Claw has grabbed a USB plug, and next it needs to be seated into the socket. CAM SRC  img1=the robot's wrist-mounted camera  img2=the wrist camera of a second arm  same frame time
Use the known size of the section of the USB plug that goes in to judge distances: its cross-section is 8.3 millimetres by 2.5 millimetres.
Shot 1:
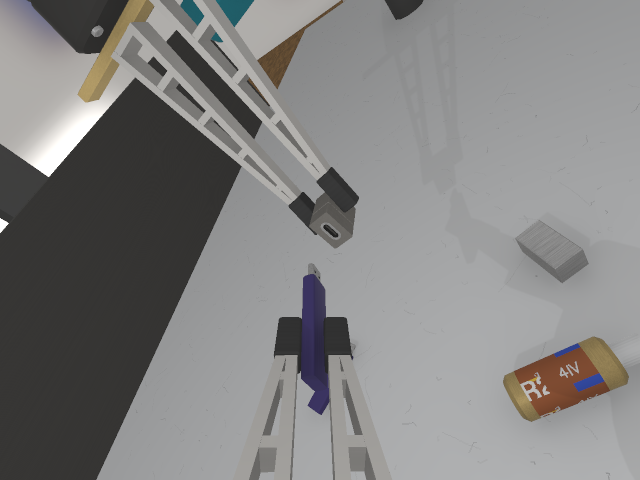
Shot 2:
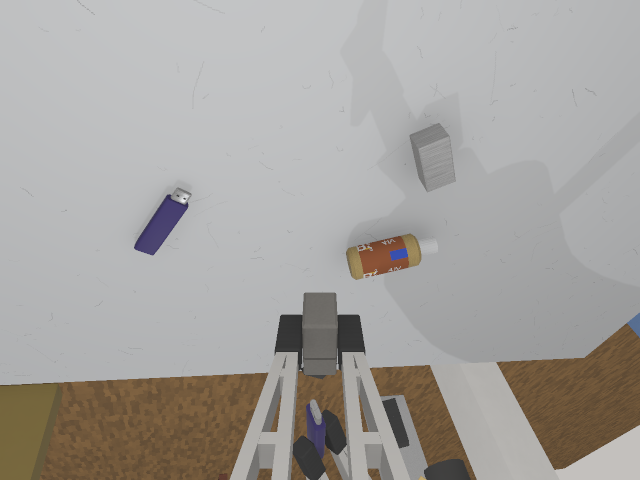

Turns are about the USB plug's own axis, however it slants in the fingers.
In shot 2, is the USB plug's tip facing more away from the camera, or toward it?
toward

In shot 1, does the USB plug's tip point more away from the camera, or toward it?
away

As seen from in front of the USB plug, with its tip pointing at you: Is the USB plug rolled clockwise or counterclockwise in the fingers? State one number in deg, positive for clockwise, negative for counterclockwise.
25

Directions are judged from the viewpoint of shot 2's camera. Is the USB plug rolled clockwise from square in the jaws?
yes

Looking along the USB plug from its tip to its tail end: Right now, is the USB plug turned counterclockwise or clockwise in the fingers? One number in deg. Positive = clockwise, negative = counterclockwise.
25

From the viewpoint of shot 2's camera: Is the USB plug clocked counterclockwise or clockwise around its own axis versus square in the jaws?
clockwise
